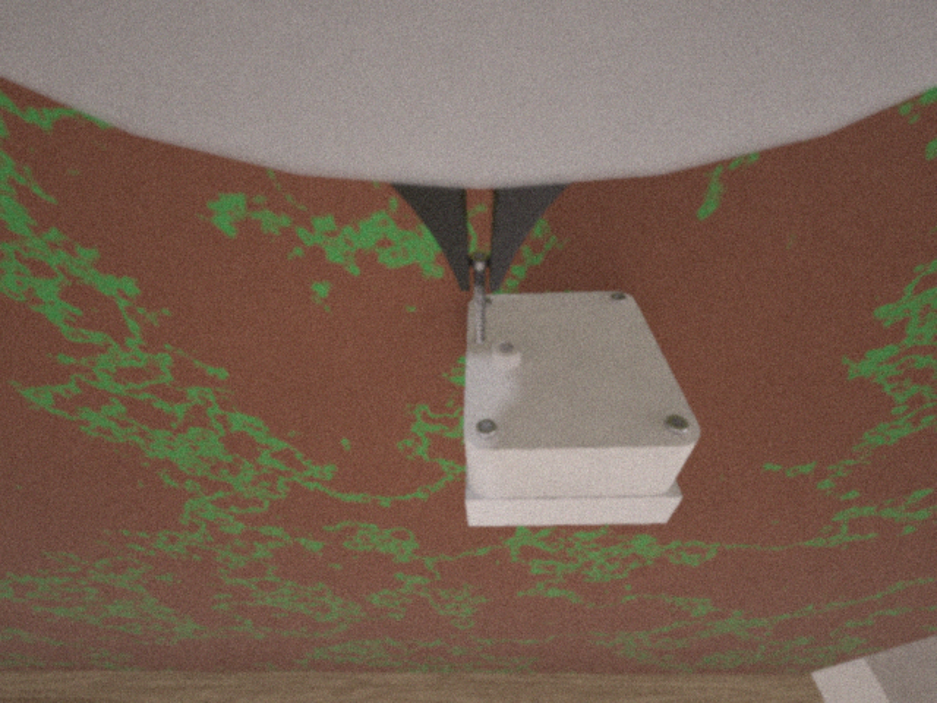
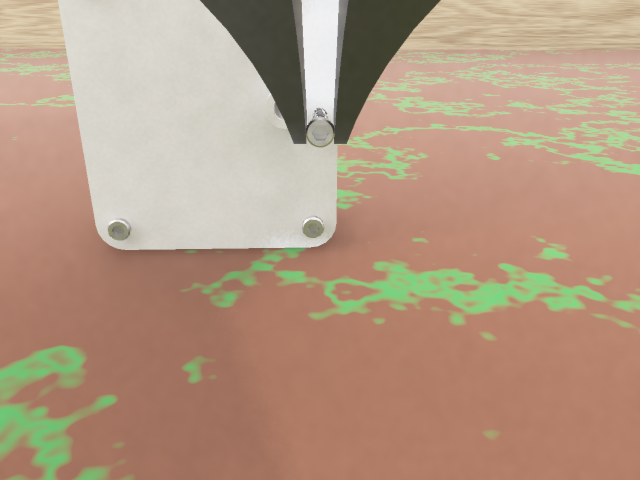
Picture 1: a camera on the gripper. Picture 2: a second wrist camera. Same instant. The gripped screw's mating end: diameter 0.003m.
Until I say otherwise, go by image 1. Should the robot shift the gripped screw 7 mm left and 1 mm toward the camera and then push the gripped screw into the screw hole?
Not yet. That move goes the wrong way. Tilt the gripped screw's tail end 2° left and 4° away from the camera, pivoting on its tip. Shift the gripped screw 7 mm right and 1 mm toward the camera. Then guide it straight in.
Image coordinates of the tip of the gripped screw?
(479, 340)
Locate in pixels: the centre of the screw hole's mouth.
(506, 346)
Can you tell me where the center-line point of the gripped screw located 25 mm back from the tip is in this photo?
(479, 262)
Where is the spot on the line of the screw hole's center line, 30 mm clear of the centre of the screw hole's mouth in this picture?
(507, 245)
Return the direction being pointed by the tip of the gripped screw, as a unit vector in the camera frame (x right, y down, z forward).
[0.00, 0.69, 0.72]
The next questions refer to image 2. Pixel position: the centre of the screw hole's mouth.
(284, 109)
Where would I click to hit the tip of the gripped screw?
(320, 114)
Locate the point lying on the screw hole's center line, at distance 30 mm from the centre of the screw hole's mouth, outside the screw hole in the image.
(280, 141)
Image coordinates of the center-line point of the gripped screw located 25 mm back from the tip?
(320, 131)
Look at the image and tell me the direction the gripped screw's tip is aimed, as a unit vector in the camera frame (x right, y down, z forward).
[0.00, -0.32, 0.95]
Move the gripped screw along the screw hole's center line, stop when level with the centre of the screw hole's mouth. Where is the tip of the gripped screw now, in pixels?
(319, 113)
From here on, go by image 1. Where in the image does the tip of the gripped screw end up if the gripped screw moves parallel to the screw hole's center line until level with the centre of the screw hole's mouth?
(479, 345)
